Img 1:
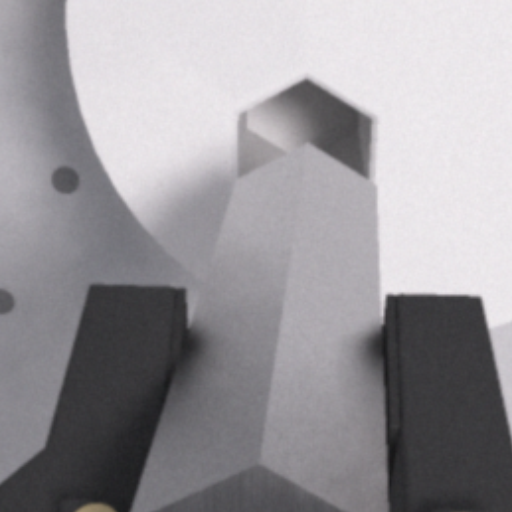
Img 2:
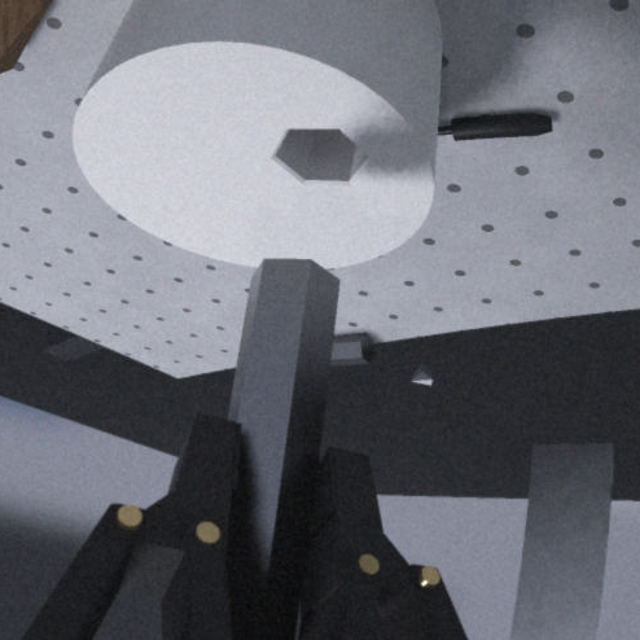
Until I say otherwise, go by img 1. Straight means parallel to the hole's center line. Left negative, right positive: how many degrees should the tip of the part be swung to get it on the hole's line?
-3°
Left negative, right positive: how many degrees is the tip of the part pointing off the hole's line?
3°
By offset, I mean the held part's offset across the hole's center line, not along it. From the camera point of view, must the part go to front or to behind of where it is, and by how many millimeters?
To behind, 1.2 mm
